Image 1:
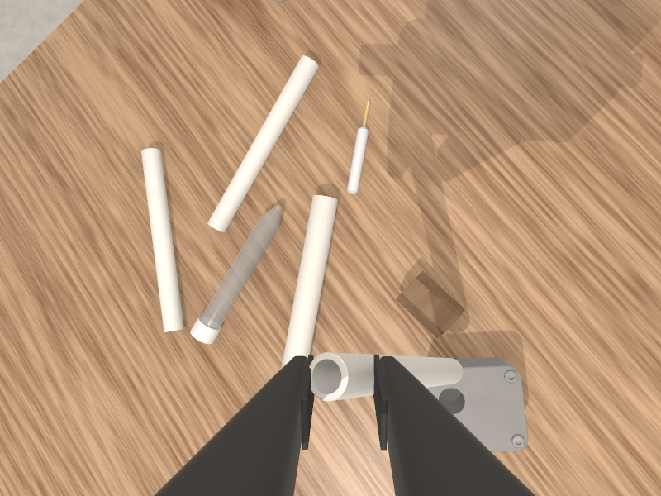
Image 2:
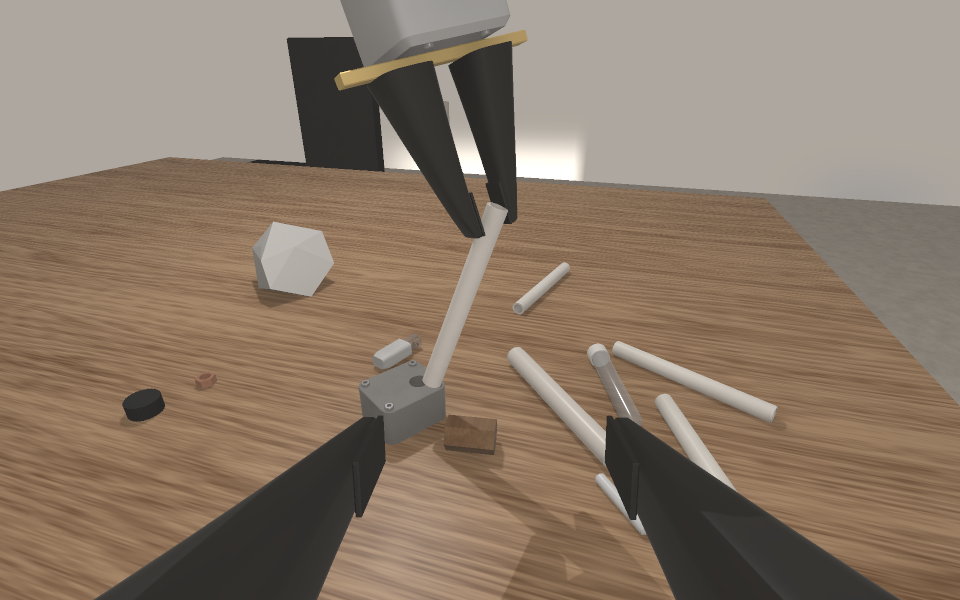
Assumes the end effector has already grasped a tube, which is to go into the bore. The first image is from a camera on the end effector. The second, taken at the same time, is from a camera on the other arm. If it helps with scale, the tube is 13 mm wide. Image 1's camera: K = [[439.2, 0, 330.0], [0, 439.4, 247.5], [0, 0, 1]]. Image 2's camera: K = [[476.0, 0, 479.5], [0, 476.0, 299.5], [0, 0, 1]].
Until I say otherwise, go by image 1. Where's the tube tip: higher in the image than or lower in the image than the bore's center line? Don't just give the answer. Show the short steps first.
Tip at [450, 370], bore at [451, 401]
Gap along the axis ≈ 9.8 mm
Pushed straight in, it lands at [449, 367]
Its miss has a component of 33.5 px up in the image
Scale that way ≈ 1.89 px/mm
Offset = 33.5 / 1.89 = 17.7 mm
Final answer: higher
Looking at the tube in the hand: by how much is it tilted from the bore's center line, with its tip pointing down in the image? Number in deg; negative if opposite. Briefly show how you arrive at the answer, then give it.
Tip at [450, 370]
50 mm back along its center line: [418, 372]
If it were straight, that would be at [456, 394]
The difference has a component of 19.2 px up in the image
At about 2.45 px/mm, that's 19.2 / 2.45 = 7.8 mm
Its back end leans asin(7.8 / 50) = 9° that way, so its tip points down in the image
Final answer: 9
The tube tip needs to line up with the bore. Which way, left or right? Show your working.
Tip at [450, 370], bore at [451, 401]
Gap along the axis ≈ 9.8 mm
Pushed straight in, it lands at [449, 367]
Its miss has a component of 1.6 px left
Scale that way ≈ 1.92 px/mm
Offset = 1.6 / 1.92 = 0.8 mm
Final answer: right
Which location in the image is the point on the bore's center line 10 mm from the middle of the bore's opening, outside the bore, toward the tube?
[452, 406]
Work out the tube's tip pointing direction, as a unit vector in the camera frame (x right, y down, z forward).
[0.50, 0.22, 0.84]
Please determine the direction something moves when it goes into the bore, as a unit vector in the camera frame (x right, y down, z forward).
[0.22, 0.08, 0.97]
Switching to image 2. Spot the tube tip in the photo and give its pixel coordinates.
[431, 381]
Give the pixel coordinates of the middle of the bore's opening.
[418, 381]
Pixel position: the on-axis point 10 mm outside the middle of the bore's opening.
[417, 369]
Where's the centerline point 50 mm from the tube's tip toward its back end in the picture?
[455, 319]
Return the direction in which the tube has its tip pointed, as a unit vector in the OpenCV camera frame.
[-0.34, 0.86, 0.38]
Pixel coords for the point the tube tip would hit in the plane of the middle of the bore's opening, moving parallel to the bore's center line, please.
[432, 393]
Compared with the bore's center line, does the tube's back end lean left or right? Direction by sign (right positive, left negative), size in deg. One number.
20
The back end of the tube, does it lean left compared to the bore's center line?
no
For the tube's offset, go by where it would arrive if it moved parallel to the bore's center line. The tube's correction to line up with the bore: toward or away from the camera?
Away
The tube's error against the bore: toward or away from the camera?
Toward
